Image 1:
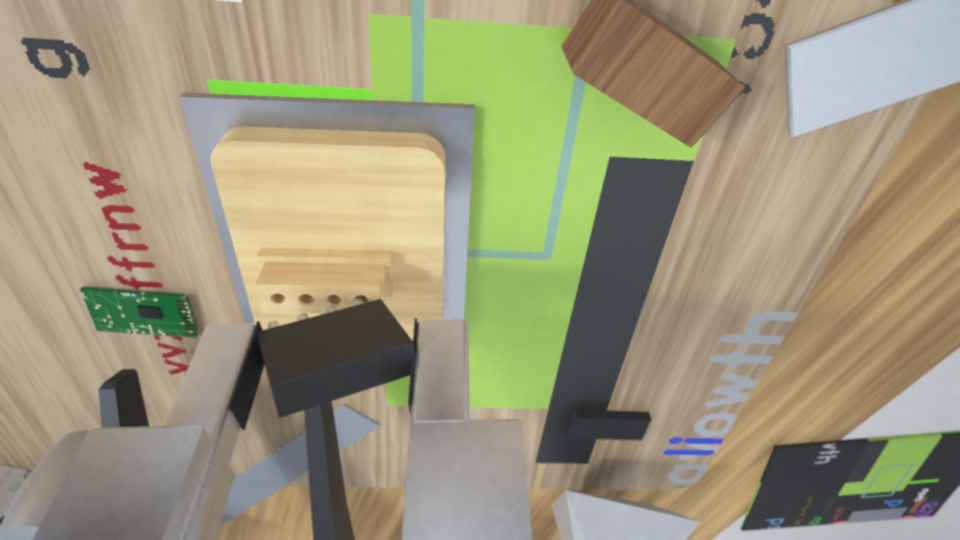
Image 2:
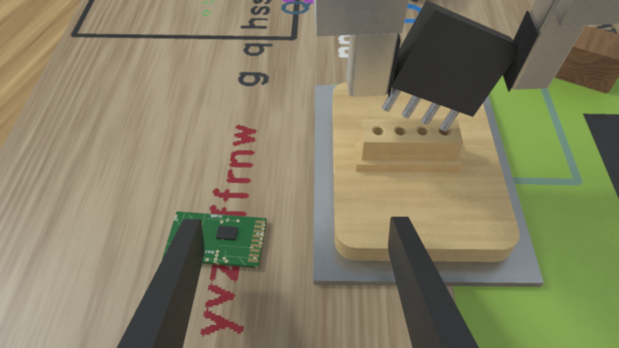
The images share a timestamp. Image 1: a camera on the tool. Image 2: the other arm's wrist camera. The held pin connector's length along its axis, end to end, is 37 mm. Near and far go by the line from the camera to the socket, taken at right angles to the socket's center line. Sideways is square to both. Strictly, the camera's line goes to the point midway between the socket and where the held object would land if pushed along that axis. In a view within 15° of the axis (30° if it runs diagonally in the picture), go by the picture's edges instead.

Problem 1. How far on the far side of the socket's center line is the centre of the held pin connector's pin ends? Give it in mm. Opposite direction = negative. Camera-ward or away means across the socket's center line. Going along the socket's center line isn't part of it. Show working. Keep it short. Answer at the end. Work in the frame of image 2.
Image 2: leading end at (414, 119), socket at (411, 130)
Image 1: leading end at (317, 314), socket at (320, 300)
Let g be the gap along the axis, d the offset away from image 2's camera, and s the offset to the right in image 2
s ≈ 0.2 mm
In image 2 it looks 4.1 mm out along the axis: 0.69 g + 0.73 d = 4.1
In image 1 it looks 4.0 mm out along the axis: 0.69 g - 0.72 d - 0.03 s = 4.0
Solving: g = 5.9 mm, d = 0.1 mm
So: 0.1

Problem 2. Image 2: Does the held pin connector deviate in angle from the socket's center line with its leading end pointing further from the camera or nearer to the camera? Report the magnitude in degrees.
Nearer, 23°

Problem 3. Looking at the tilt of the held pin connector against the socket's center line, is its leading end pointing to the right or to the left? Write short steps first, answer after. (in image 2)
Leading end at (414, 119)
30 mm back along its center line: (462, 43)
If it were straight, that would be at (430, 50)
The difference has a component of 30.0 px to the right
At about 3.28 px/mm, that's 30.0 / 3.28 = 9.1 mm
Its rear end leans asin(9.1 / 30) = 18° that way, so its leading end points to the left
So: Left

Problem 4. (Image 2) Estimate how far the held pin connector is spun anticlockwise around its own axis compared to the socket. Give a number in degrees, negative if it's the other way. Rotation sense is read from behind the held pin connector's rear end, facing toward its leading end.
3
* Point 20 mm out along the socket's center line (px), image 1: (305, 351)
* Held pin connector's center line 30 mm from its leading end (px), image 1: (341, 364)
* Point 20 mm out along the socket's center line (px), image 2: (421, 89)
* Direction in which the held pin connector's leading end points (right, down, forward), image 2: [-0.39, 0.75, 0.53]
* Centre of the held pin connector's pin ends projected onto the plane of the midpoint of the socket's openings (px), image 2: (412, 130)
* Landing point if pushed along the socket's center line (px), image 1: (321, 300)
